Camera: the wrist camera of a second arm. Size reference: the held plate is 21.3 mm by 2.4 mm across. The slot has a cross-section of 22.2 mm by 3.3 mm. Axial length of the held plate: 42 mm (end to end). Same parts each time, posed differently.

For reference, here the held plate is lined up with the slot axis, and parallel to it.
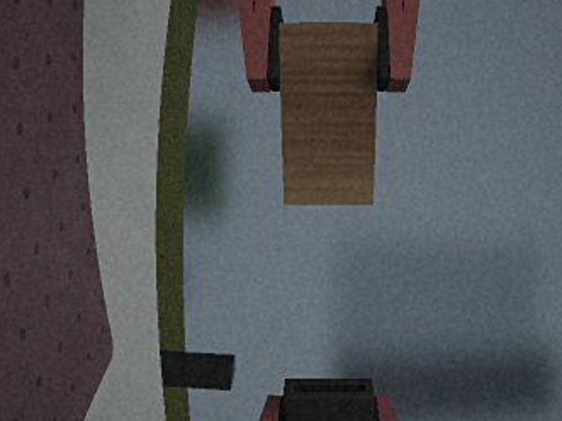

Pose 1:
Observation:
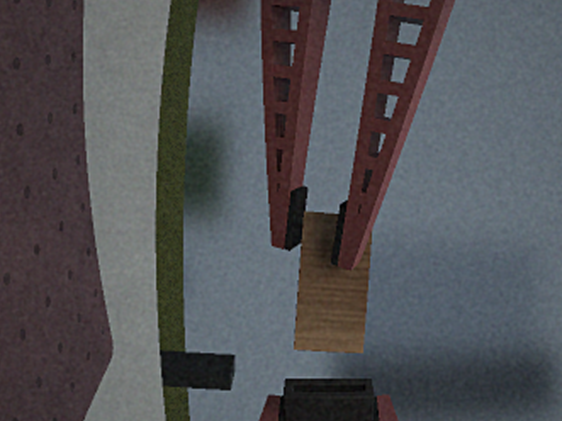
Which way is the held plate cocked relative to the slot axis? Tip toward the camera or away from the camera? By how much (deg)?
Toward, 28°
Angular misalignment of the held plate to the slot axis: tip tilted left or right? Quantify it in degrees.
Left, 4°
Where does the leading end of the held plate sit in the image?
(328, 351)
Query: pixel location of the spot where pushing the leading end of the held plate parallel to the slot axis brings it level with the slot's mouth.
(328, 372)
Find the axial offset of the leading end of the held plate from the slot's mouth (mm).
9 mm

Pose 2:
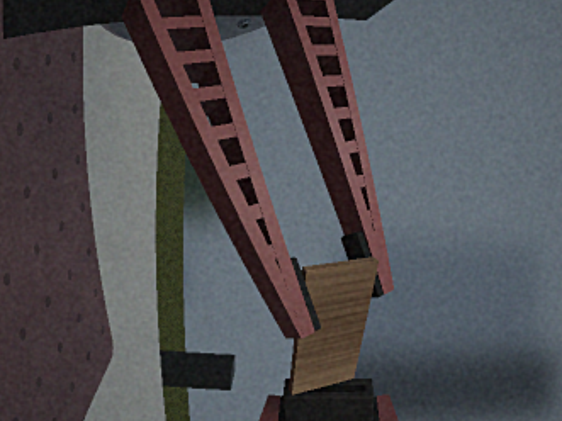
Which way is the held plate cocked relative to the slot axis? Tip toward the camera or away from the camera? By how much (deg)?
0°
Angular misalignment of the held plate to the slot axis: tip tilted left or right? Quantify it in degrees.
Left, 7°
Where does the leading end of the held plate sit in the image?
(322, 384)
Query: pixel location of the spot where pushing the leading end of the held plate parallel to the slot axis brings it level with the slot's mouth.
(322, 387)
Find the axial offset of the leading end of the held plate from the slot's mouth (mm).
1 mm

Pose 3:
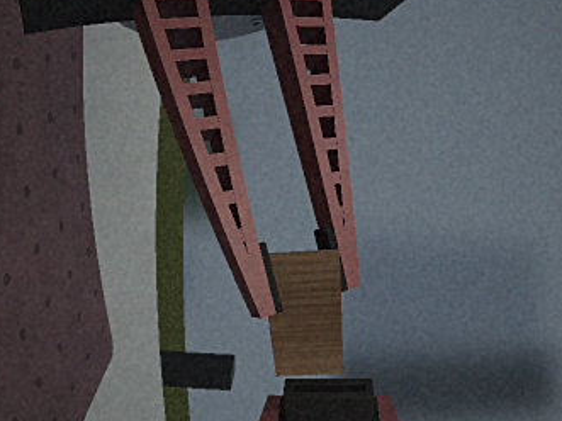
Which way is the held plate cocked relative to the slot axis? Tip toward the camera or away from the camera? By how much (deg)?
Toward, 1°
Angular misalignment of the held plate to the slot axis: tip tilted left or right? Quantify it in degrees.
Right, 2°
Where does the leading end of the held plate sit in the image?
(309, 373)
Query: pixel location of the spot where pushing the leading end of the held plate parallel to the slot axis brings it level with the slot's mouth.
(309, 374)
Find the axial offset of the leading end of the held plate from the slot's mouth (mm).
1 mm

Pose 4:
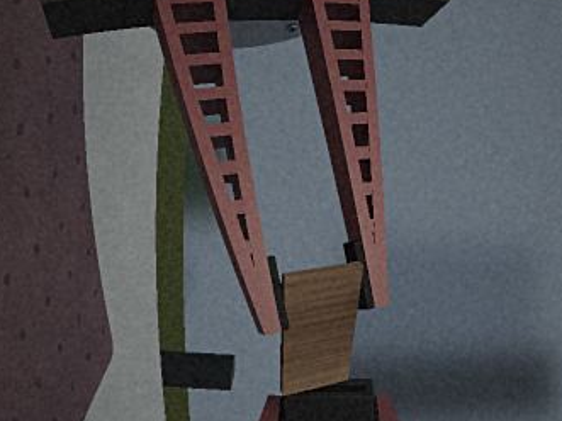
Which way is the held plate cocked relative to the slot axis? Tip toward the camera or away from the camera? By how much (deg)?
Away, 3°
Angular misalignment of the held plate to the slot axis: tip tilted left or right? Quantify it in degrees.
Left, 4°
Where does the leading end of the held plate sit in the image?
(314, 385)
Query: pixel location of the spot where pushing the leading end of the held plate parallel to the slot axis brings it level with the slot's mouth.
(314, 387)
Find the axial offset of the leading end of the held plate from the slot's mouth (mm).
1 mm
